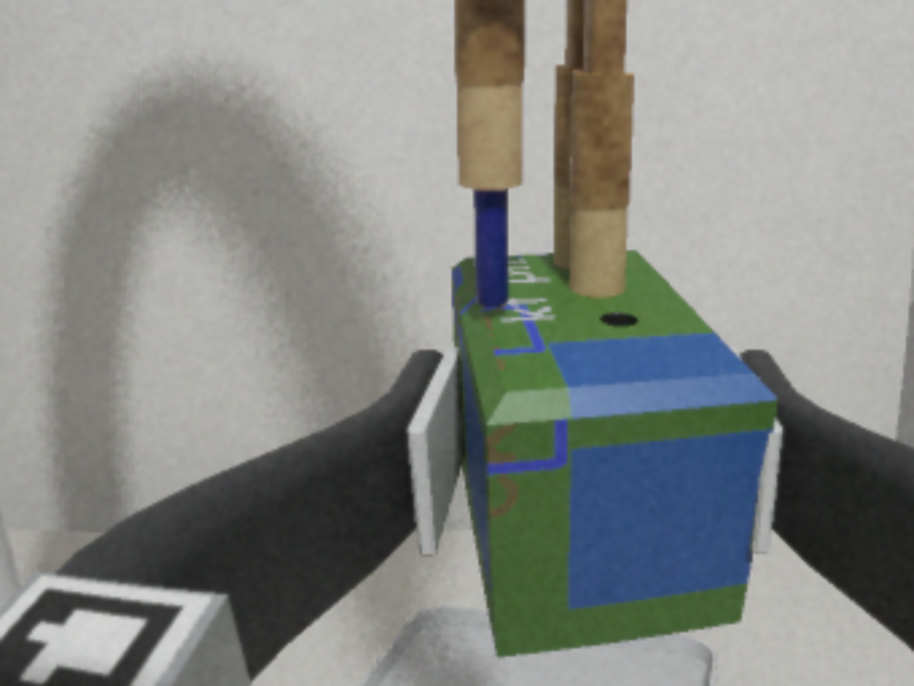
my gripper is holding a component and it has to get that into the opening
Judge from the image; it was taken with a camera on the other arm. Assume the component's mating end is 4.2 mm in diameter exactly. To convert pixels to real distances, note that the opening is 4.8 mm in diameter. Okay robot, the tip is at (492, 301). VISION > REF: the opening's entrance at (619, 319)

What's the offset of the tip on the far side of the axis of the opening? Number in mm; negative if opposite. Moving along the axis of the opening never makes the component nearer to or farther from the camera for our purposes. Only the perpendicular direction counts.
0.6

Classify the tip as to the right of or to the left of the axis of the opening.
left

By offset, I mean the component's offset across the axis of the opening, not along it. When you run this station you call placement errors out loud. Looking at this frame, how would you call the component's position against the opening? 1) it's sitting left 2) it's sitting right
1

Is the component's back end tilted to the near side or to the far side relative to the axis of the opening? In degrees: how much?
1° to the near side

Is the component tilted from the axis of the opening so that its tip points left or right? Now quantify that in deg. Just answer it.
0°
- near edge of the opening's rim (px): (620, 326)
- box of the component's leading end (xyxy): [476, 295, 509, 307]
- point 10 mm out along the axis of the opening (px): (622, 243)
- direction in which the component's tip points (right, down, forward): [-0.02, 0.91, 0.41]
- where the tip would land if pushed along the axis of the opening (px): (492, 316)
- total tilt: 1°
